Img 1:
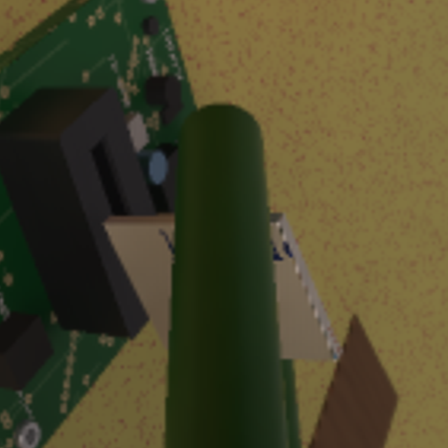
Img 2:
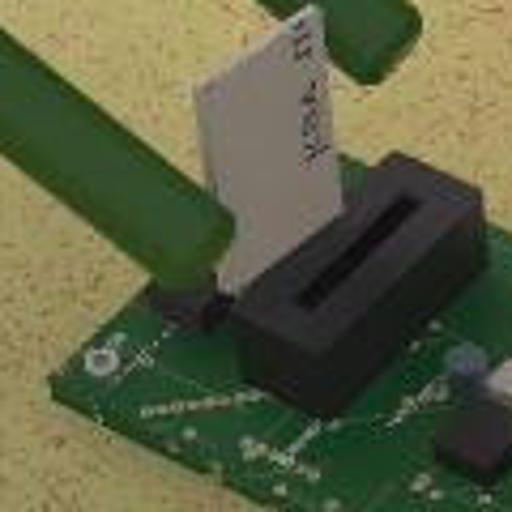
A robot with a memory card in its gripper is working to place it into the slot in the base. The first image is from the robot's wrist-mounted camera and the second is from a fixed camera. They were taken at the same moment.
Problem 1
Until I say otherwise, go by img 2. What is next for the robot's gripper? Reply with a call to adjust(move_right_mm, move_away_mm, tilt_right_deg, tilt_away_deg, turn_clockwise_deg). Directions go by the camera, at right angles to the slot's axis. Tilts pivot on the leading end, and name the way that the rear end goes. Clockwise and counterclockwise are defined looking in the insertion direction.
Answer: adjust(10.1, 2.1, -1, -10, 0)
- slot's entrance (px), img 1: (122, 216)
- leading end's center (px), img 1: (137, 284)
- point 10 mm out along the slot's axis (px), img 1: (178, 219)
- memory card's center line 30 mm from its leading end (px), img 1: (299, 289)
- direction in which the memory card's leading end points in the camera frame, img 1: [-0.77, 0.16, 0.62]
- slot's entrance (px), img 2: (357, 249)
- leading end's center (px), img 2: (282, 250)
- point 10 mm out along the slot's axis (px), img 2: (350, 195)
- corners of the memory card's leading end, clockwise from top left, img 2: (219, 290), (331, 207), (343, 212), (231, 295)
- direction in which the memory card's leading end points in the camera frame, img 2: [-0.01, 0.75, 0.66]
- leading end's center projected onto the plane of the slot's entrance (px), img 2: (284, 268)
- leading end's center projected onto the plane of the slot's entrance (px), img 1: (119, 282)

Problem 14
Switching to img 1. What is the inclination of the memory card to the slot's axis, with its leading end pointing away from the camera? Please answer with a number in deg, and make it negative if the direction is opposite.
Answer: 10

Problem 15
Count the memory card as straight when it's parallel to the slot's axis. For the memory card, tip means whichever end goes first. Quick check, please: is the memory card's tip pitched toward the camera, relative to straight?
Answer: No
